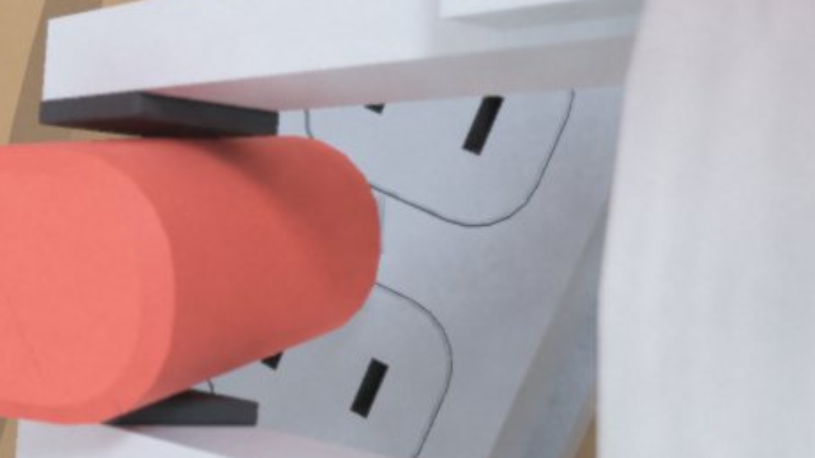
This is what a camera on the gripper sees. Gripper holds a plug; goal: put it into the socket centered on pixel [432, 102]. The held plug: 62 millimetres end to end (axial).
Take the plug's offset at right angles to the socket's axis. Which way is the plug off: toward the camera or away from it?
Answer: Away from the camera, 6.6 mm.

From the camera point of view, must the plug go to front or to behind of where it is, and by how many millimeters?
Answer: To front, 6.6 mm

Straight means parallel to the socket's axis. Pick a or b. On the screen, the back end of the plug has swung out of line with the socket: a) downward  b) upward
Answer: a

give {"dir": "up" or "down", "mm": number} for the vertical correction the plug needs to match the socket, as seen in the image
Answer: {"dir": "up", "mm": 13.7}

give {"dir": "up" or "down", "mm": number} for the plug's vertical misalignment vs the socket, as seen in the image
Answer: {"dir": "down", "mm": 13.7}

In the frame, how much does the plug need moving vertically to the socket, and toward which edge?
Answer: 13.7 mm, toward the top edge

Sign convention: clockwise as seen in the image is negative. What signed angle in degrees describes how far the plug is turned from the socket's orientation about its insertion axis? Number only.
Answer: 21

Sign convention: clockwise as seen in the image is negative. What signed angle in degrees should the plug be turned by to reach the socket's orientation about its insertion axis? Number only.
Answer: -21
